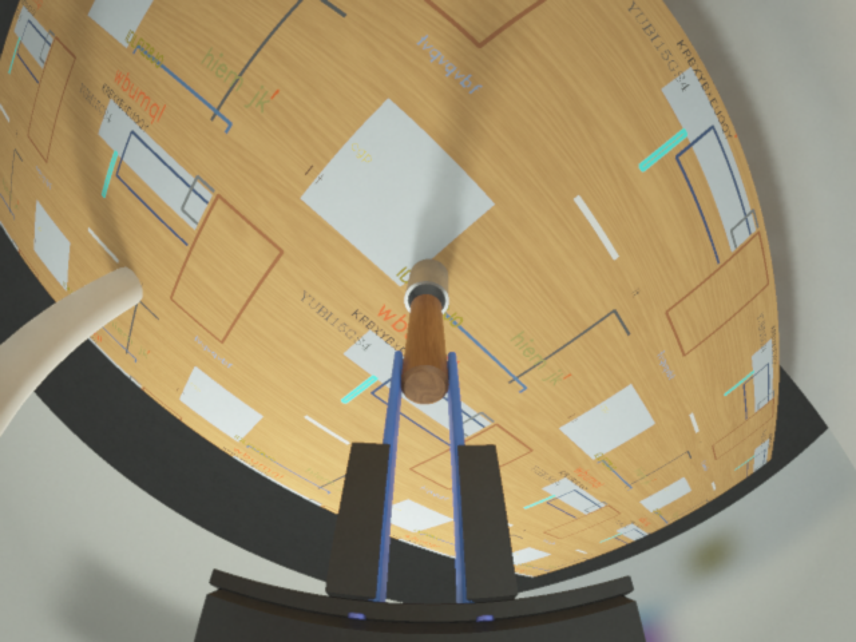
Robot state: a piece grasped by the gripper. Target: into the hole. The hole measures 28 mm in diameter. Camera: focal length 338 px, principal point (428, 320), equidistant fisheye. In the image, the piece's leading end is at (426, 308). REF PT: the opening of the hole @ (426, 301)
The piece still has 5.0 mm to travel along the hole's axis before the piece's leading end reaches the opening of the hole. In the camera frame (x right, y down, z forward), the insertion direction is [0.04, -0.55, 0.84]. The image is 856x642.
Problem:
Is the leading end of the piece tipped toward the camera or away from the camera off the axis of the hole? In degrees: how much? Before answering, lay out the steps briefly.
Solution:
If it were straight, the piece would be seen about 31° from end-on
It's seen about 22° from end-on
Its back end leans 31 - 22 = 9° toward the camera, so its leading end points away from the camera
So: Away, 9°

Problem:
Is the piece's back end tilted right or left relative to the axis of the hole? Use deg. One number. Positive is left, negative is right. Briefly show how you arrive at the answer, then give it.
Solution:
Leading end at (426, 308)
50 mm back along its center line: (425, 340)
If it were straight, that would be at (422, 351)
The difference has a component of 2.4 px right
At about 1.69 px/mm, that's 2.4 / 1.69 = 1.4 mm
Its back end leans asin(1.4 / 50) = 2° that way, so its leading end points left
So: -2

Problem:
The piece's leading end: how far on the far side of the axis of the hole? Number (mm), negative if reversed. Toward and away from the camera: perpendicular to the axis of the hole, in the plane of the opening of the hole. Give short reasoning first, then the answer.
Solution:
Leading end at (426, 308), hole at (426, 301)
Gap along the axis ≈ 5.0 mm
Pushed straight in, it lands at (426, 304)
Its miss has a component of 3.6 px away from the camera
Scale that way ≈ 1.18 px/mm
Offset = 3.6 / 1.18 = 3.1 mm
So: 3.1

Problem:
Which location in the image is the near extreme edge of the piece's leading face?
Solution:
(427, 296)

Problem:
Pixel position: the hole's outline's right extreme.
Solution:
(445, 302)

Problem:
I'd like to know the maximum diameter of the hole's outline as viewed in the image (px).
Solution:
38 px

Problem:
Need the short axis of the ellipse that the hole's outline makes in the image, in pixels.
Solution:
33 px

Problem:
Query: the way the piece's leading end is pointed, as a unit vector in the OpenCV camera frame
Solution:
[0.00, -0.41, 0.91]
